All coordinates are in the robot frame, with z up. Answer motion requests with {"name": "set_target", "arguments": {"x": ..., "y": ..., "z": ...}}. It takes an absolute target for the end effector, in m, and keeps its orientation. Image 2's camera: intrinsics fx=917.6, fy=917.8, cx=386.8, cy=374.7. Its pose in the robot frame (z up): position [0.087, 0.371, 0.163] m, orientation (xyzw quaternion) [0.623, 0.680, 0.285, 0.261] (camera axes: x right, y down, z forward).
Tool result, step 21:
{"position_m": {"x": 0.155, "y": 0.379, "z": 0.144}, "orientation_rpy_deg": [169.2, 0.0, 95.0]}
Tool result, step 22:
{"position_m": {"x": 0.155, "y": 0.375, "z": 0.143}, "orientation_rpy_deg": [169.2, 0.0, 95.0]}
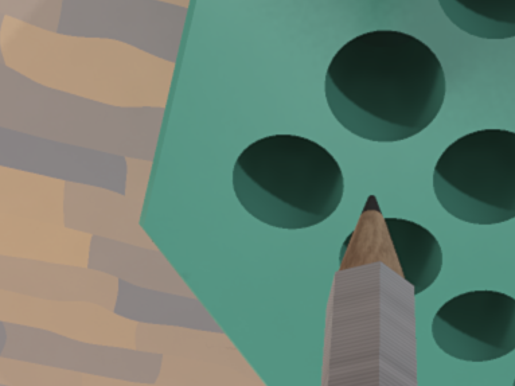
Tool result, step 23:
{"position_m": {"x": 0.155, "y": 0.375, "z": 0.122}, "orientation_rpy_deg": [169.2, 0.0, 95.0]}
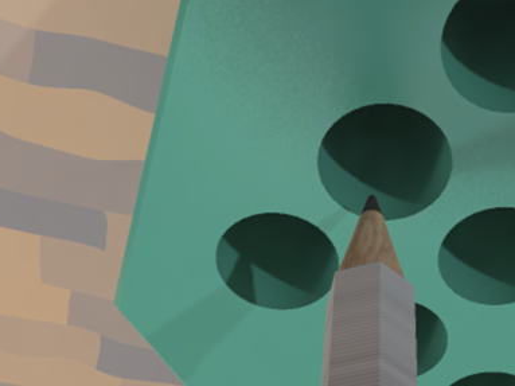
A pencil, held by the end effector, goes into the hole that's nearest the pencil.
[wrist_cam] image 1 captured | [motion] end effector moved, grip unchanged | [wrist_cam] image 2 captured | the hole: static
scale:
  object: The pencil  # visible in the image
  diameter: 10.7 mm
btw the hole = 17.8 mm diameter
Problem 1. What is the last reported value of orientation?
[169.2, 0.0, 95.0]
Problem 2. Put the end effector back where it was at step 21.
{"name": "set_target", "arguments": {"x": 0.155, "y": 0.379, "z": 0.144}}
